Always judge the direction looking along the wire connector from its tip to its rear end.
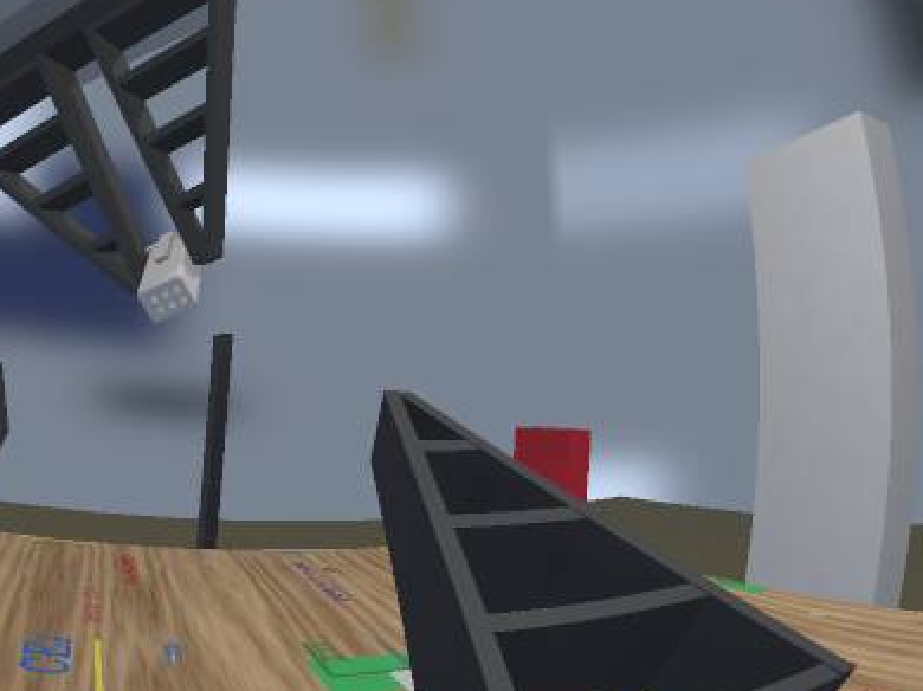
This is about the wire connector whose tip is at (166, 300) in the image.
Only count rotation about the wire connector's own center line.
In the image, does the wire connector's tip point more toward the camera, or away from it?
Toward
